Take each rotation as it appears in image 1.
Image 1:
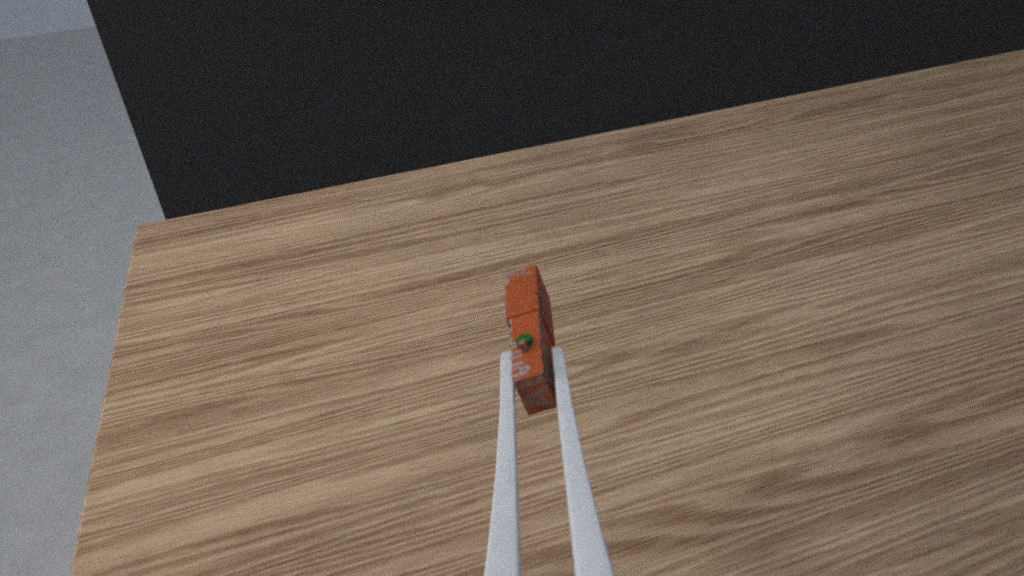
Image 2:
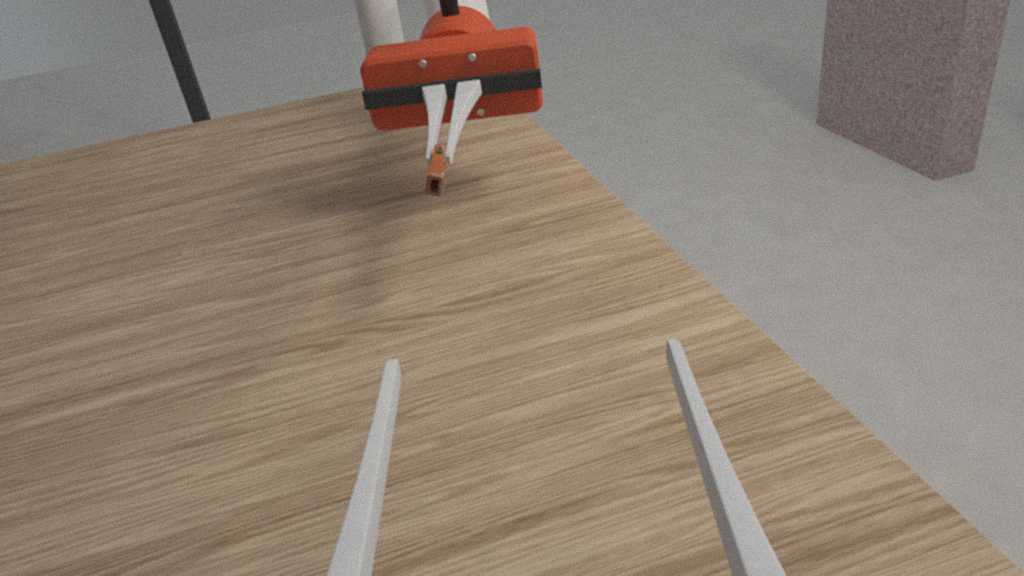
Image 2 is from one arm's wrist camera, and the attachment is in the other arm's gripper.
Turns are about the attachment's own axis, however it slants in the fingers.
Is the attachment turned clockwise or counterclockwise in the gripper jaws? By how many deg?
counterclockwise, 16°
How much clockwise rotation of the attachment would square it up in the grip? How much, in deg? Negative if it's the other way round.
16
